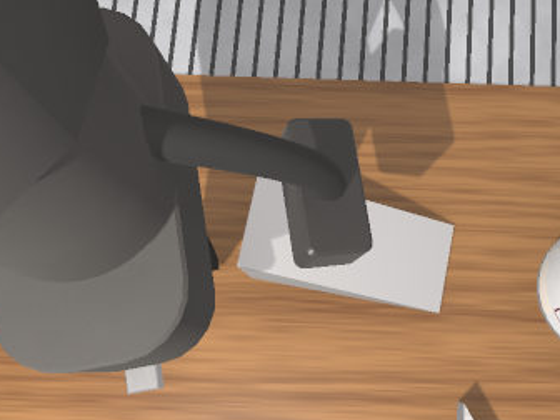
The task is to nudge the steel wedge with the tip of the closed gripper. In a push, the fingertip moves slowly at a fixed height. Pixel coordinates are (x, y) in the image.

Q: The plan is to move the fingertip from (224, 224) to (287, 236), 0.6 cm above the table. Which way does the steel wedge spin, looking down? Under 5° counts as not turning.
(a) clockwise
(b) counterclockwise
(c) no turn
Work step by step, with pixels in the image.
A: In the image, it goes mostly right.
The center of mass is at (325, 242).
The push's line passes through the center of mass.
Pushing right, through the center of mass, slides it with almost no turn.
Answer: c
